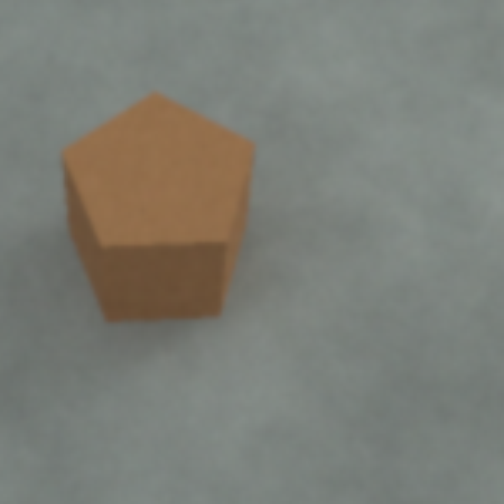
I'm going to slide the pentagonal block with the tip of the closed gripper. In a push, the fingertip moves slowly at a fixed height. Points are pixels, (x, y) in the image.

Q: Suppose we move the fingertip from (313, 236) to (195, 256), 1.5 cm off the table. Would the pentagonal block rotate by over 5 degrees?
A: Yes.
